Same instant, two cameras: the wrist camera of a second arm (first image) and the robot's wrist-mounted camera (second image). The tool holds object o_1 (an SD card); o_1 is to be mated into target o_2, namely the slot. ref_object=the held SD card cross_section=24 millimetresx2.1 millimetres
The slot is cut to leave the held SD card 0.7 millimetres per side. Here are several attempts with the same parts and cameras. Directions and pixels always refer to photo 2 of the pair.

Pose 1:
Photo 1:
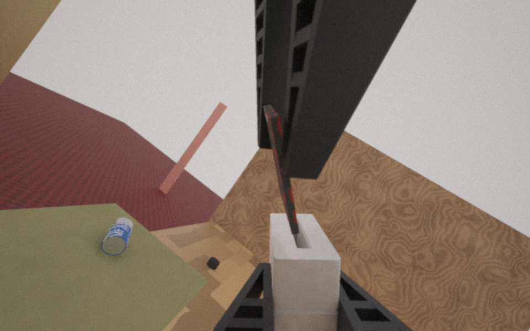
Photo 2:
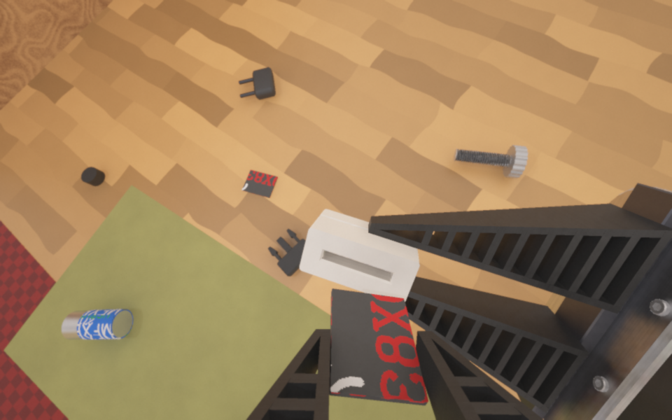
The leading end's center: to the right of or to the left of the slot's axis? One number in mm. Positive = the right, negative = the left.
6

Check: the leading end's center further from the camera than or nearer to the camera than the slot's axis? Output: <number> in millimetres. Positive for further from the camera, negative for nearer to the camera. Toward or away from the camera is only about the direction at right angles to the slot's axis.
4

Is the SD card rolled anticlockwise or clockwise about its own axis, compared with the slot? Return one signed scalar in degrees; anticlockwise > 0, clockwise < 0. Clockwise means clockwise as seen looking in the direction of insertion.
2

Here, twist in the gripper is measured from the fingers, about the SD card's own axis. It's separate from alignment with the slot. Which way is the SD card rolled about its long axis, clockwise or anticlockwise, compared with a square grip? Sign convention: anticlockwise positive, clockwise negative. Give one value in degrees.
-10

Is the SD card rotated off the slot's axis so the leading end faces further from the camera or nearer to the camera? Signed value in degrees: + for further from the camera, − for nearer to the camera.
-13

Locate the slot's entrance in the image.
(356,266)

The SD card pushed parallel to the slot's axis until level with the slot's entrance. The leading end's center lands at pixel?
(370,281)

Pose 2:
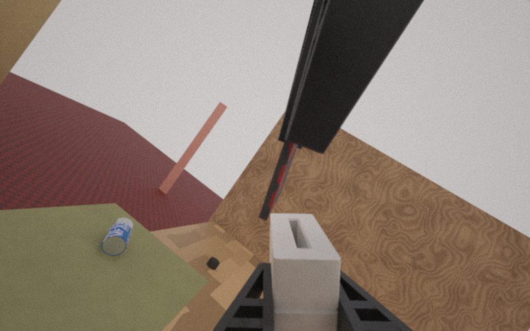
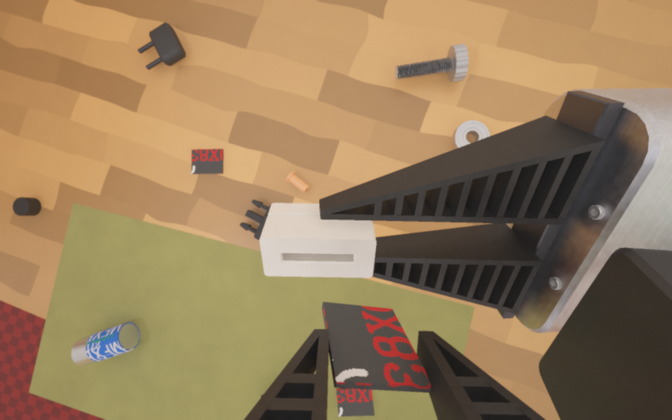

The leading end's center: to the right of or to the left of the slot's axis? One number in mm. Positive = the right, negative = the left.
13

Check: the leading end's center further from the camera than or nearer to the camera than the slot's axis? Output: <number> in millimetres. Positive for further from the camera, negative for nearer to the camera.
10

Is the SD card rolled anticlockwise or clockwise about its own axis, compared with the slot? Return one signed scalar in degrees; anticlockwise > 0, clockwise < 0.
-11

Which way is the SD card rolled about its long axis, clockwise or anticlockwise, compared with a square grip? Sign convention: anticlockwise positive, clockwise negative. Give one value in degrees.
-10

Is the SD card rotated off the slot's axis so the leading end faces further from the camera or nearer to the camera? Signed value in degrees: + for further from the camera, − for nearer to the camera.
17

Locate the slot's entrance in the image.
(318,258)

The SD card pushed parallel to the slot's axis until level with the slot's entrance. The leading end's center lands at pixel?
(355,278)

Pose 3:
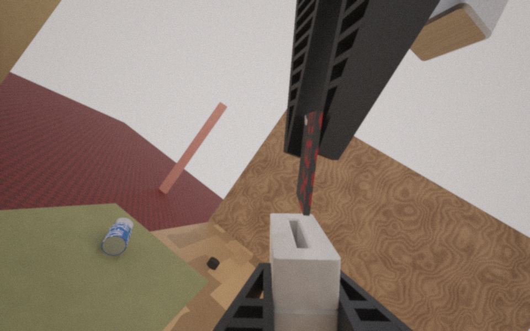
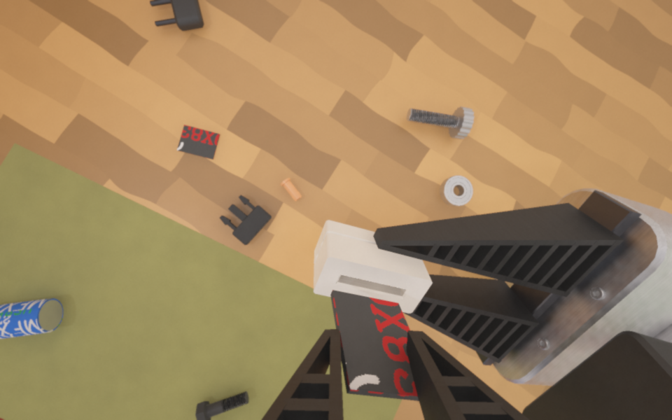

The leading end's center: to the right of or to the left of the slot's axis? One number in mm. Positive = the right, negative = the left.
-3

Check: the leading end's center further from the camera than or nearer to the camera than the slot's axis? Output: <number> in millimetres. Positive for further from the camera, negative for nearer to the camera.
-4

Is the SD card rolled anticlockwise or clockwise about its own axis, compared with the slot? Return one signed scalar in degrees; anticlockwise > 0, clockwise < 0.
-2

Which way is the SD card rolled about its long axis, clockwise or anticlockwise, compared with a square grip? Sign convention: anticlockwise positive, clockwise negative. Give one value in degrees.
-20

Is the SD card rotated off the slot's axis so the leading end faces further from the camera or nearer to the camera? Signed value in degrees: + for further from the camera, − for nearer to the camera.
2

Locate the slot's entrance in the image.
(372,287)

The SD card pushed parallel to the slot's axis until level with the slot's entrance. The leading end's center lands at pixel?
(362,280)

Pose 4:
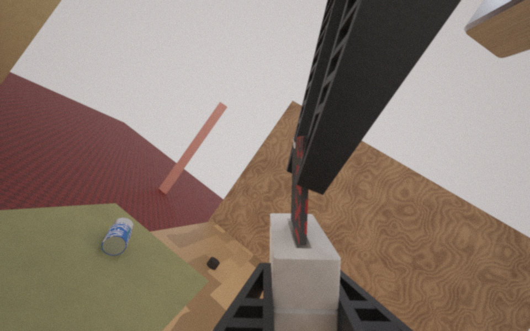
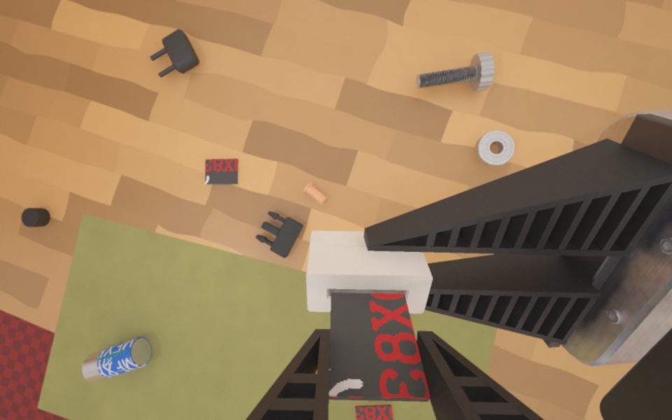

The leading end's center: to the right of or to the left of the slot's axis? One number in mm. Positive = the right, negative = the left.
0

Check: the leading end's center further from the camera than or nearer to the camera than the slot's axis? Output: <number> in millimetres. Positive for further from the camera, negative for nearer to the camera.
0

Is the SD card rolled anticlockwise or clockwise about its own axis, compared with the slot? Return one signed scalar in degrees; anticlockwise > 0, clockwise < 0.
0

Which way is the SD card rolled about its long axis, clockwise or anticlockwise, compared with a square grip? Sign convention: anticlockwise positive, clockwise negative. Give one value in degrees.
0

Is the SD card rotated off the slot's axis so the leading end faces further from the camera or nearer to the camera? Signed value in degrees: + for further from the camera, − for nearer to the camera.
0

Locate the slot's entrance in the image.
(367,294)

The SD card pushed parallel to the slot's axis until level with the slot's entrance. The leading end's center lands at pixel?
(367,294)
